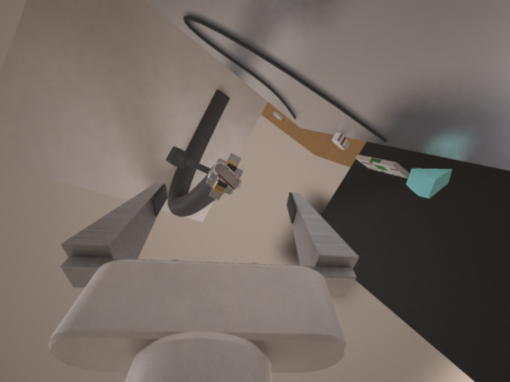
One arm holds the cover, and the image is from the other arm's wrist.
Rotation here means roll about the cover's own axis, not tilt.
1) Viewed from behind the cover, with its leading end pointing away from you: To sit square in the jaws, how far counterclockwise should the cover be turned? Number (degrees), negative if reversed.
-16
